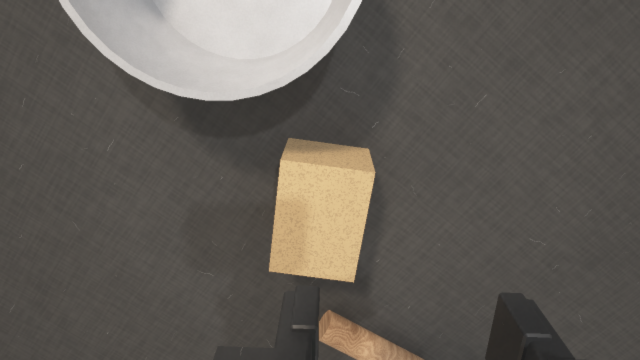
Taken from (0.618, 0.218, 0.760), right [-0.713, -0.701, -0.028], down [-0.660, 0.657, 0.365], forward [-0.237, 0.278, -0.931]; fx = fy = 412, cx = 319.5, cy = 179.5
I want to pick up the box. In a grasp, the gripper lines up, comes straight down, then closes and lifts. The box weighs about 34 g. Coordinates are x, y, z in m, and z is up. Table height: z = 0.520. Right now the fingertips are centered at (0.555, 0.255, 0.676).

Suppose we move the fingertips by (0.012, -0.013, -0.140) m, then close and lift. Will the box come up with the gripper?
No

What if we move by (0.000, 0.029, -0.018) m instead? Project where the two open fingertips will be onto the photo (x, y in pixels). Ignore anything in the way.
(256, 332) and (394, 337)

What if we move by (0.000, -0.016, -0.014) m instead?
(362, 252) and (521, 257)

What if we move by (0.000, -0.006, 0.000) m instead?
(337, 305) and (511, 312)

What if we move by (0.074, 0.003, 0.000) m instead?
(59, 123) and (262, 129)

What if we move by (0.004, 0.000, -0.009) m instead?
(309, 288) and (469, 294)
